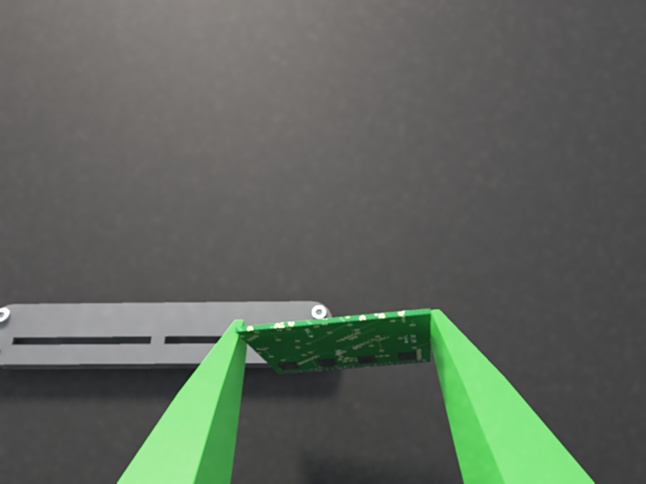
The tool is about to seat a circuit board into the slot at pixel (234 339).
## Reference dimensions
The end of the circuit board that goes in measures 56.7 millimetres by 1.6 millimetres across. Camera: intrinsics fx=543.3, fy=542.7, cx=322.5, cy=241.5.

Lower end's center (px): [353, 366]
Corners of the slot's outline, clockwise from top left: [165, 336], [306, 335], [305, 342], [163, 343]
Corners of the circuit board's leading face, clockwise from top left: [281, 370], [427, 358], [428, 362], [281, 374]
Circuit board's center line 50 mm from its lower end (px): [332, 325]
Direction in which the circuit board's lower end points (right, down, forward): [0.17, 0.44, 0.88]
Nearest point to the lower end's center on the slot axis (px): [228, 330]

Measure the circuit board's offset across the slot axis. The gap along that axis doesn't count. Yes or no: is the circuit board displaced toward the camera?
Yes

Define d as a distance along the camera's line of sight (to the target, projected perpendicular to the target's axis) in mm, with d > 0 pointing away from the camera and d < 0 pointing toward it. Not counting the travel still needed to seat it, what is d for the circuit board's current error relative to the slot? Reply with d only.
-30.0

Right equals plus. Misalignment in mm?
40.2 mm

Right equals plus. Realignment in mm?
-40.2 mm

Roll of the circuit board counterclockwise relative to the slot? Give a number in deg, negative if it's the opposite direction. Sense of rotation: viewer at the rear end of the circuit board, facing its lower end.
3

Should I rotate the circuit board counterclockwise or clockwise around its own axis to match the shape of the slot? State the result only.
Clockwise

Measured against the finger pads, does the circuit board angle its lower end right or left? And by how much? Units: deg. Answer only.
Right, 8°
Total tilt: 8°
